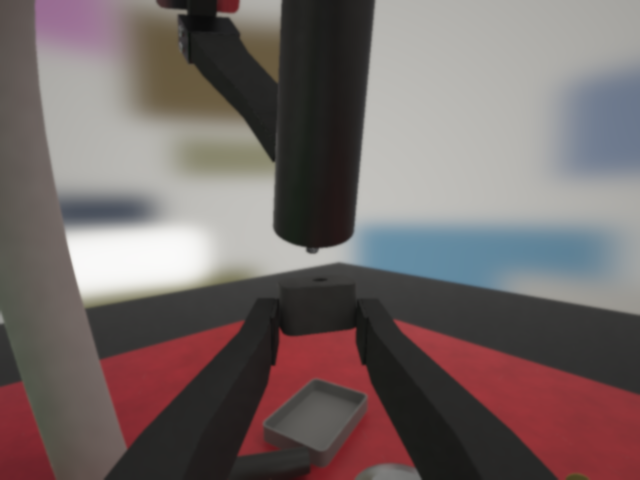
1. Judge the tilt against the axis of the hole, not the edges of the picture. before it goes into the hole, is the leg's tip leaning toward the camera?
no

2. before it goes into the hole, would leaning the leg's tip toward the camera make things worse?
no

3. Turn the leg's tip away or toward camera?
toward

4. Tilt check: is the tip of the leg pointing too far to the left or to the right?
left

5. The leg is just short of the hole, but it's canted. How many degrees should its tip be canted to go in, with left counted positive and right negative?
-4°

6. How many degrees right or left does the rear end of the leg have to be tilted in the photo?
4° left.

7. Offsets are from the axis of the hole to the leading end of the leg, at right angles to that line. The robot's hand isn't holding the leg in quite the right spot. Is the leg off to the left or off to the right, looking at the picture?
It's off to the left.

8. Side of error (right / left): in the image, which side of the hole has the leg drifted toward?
Left
